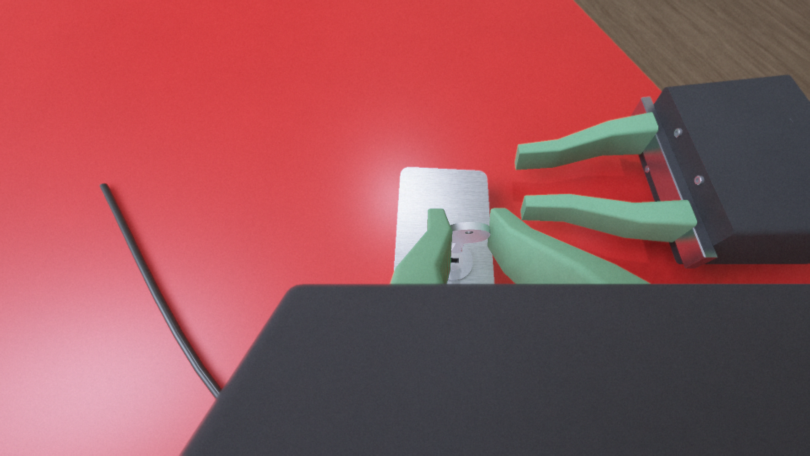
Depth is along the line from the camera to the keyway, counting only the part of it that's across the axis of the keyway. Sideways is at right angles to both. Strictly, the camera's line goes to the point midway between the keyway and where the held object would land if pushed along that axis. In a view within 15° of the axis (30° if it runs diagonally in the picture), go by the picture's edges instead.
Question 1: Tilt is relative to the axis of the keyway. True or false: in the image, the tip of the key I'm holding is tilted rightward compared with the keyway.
False
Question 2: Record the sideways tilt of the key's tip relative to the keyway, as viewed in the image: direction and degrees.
Left, 2°
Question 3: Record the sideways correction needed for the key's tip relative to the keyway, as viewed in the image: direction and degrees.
Right, 2°
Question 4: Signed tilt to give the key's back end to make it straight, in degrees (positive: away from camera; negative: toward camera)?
+3°
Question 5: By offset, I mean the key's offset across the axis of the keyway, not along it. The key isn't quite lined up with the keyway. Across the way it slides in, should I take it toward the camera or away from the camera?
toward
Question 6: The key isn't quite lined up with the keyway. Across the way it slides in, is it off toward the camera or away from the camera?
away
